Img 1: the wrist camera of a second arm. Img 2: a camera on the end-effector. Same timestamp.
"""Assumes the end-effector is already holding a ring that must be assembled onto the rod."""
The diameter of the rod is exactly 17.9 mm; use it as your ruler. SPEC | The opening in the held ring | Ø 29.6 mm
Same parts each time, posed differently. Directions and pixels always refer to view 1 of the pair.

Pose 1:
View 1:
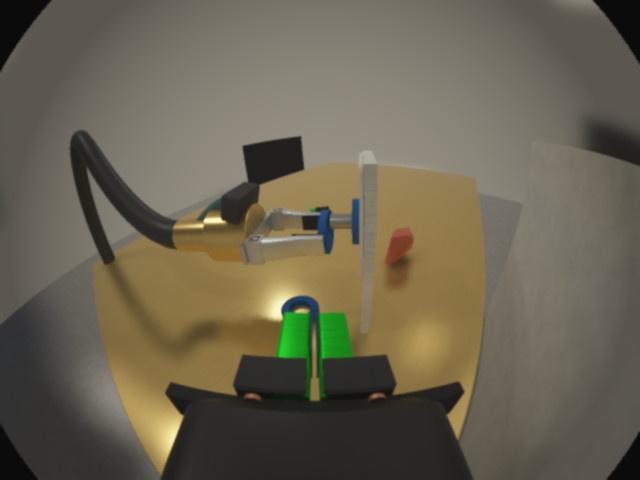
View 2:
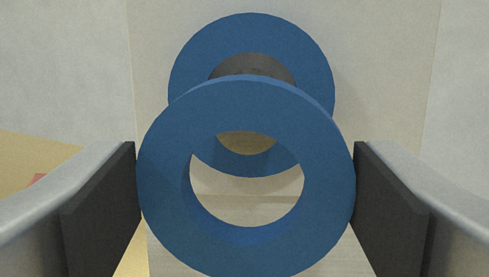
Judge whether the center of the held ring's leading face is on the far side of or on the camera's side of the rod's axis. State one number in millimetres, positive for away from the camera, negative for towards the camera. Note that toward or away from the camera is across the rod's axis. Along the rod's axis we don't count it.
6.1

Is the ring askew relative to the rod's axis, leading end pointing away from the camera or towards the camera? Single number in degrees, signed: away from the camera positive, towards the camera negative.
-3.1

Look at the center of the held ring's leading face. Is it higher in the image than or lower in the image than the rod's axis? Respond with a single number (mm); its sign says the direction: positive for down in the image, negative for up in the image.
12.5

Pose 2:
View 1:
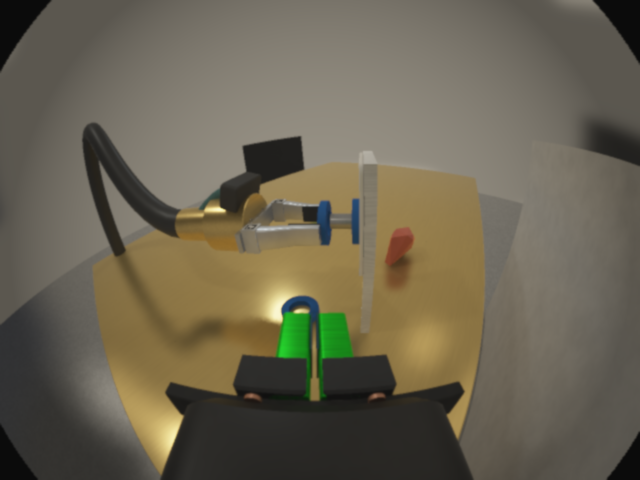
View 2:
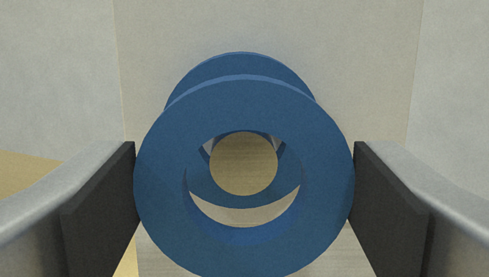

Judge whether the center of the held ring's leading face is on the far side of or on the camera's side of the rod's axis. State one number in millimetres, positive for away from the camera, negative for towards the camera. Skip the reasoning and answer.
0.9

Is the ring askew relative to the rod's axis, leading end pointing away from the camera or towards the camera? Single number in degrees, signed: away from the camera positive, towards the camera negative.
0.3

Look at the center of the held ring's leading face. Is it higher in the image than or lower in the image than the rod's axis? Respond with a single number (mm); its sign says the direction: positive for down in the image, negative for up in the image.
2.0

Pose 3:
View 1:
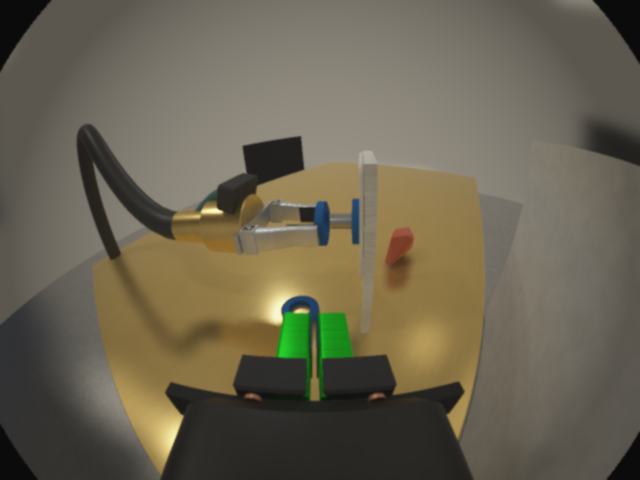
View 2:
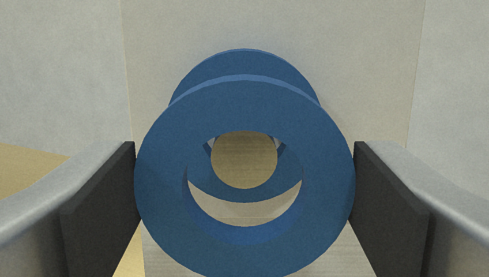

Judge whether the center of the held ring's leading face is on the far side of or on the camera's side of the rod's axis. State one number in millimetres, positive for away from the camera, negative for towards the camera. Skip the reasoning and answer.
1.0

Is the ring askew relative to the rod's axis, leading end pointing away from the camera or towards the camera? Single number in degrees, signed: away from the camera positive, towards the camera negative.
-0.3

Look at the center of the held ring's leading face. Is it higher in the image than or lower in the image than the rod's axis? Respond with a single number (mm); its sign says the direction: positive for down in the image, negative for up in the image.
2.6

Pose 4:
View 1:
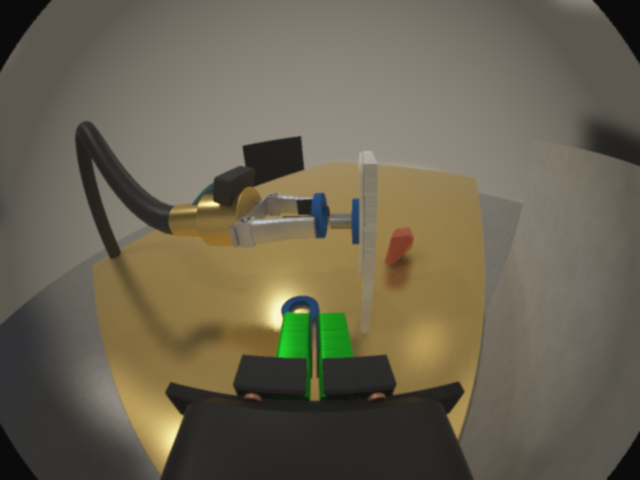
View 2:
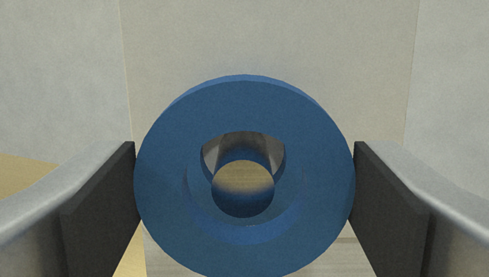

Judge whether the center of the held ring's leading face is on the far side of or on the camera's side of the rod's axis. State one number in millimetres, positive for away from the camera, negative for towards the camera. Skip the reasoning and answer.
-3.3

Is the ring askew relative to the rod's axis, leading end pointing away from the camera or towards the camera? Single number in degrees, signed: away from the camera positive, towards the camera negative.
-0.4

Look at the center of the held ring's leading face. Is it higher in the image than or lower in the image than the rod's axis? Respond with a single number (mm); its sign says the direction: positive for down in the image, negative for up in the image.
-6.7

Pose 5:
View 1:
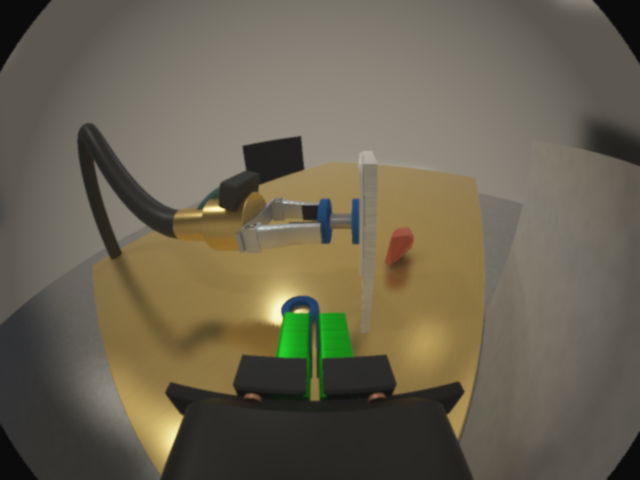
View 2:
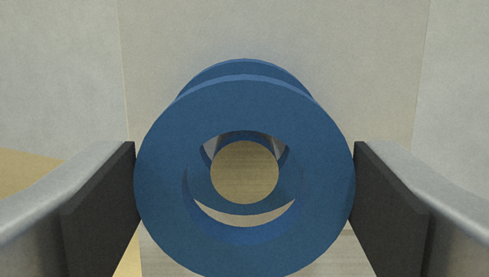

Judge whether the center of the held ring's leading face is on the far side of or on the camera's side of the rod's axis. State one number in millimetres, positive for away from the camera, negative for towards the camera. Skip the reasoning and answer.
0.0

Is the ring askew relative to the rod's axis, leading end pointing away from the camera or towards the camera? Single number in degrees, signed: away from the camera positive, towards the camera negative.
0.0

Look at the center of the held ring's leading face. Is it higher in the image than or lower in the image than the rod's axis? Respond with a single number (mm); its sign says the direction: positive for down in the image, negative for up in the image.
0.0

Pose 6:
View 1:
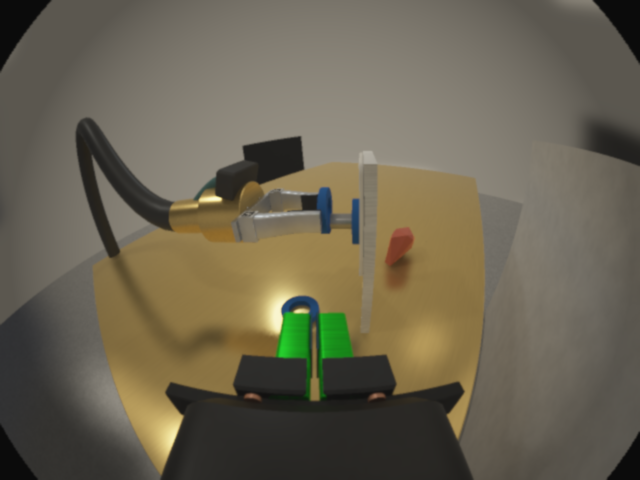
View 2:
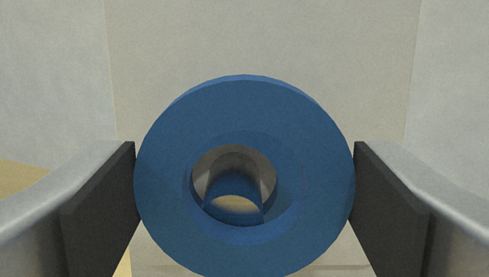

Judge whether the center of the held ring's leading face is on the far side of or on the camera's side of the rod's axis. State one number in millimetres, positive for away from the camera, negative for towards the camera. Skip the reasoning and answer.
-8.8

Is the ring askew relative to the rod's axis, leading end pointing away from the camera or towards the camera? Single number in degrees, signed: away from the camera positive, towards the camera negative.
0.0

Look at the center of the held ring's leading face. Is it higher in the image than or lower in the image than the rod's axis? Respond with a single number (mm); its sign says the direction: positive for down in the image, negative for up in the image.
-12.1
